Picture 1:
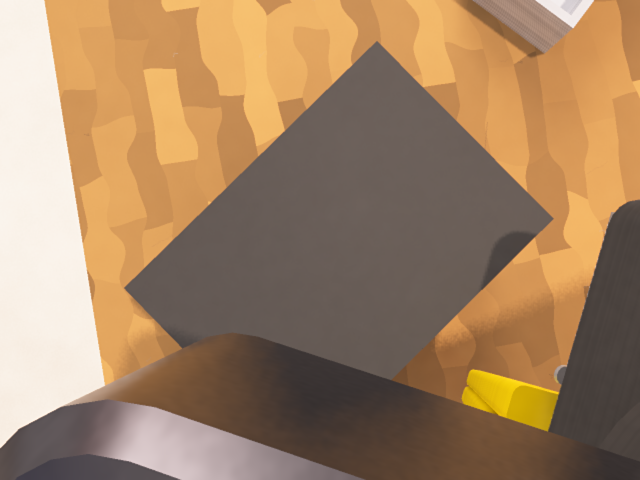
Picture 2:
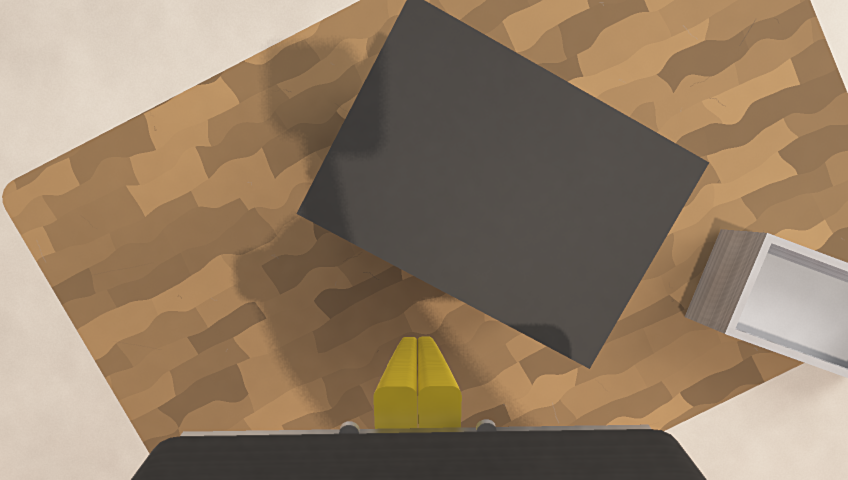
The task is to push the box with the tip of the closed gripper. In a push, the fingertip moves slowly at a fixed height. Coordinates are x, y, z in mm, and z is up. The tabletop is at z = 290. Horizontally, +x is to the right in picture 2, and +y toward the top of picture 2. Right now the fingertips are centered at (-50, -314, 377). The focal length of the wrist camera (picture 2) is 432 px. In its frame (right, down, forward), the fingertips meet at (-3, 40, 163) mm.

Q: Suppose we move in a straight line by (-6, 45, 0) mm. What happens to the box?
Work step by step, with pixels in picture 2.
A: The push goes from (417, 345) to (399, 225).
In picture 2, it goes mostly up.
The center of mass is at (482, 191). Projected to the push's height, it's at (499, 188).
The push's line passes left of the center of mass.
Pushing up, left of the center of mass, turns it clockwise.
Answer: It slides, and turns clockwise by about 15° (seen from above).

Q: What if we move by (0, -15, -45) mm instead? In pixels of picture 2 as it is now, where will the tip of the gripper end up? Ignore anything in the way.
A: (417, 344)

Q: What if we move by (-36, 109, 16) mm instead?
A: (302, 26)

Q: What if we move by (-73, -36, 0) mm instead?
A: (226, 438)

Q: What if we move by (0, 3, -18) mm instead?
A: (417, 325)
